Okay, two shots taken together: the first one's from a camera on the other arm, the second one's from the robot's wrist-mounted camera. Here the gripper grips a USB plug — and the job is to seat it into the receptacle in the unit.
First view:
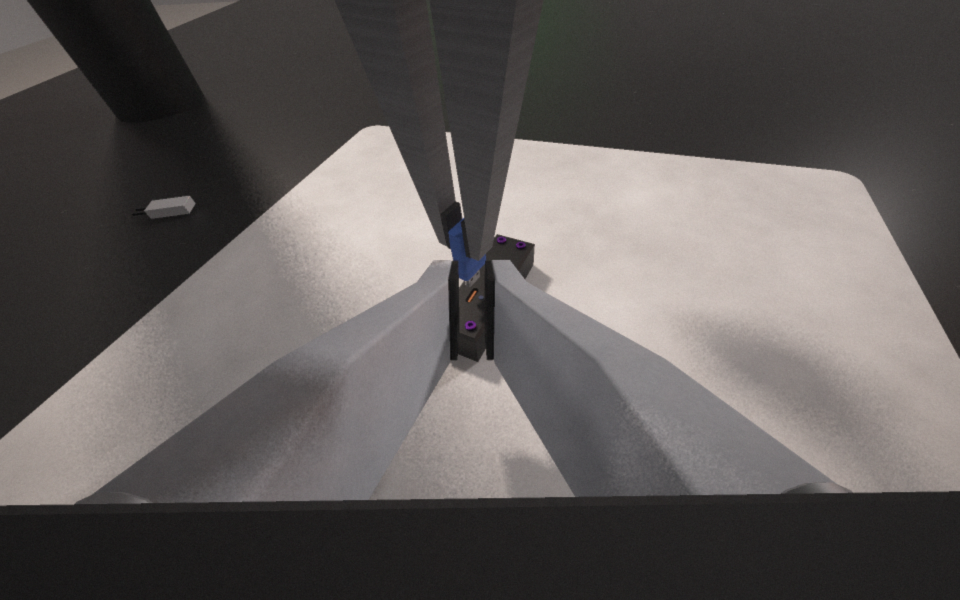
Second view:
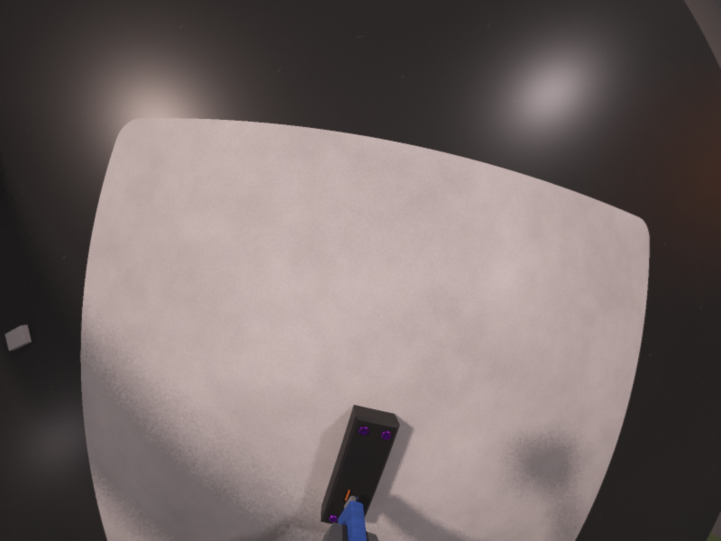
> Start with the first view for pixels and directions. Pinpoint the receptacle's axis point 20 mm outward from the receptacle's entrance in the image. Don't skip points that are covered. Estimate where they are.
(468, 260)
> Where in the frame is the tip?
(473, 280)
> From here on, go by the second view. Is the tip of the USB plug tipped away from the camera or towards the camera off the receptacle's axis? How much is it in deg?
2 deg towards
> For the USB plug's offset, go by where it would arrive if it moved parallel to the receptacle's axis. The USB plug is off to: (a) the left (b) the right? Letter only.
b
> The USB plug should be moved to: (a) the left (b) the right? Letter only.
a
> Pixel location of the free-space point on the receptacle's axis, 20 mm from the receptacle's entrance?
(349, 522)
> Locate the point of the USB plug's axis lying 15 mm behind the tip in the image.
(351, 523)
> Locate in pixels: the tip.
(349, 501)
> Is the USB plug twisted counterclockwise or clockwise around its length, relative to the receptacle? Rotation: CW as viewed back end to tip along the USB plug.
Clockwise
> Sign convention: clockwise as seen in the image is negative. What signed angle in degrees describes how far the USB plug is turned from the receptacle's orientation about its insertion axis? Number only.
-10
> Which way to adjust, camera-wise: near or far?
Far.
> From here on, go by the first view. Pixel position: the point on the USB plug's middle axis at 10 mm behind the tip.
(470, 263)
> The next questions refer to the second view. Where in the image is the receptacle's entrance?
(347, 496)
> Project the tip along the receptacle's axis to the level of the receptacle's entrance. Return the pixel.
(348, 493)
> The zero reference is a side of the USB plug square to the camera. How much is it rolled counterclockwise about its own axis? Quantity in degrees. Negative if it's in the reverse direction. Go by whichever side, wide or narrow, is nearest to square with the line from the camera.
-28
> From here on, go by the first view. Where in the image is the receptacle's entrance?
(472, 295)
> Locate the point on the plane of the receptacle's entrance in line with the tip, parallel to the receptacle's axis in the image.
(474, 292)
